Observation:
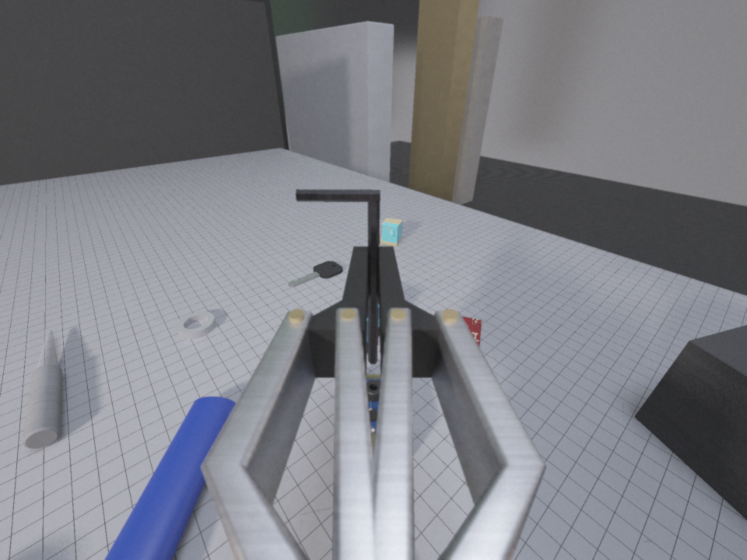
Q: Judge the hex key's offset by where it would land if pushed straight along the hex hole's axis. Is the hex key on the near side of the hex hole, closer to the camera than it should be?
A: Yes
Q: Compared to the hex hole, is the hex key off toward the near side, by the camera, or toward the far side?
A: Toward the near side, 2 mm.
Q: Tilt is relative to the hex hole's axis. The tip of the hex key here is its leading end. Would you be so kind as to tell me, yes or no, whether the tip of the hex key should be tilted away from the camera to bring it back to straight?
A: Yes
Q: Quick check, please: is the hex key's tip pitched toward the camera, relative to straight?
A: Yes
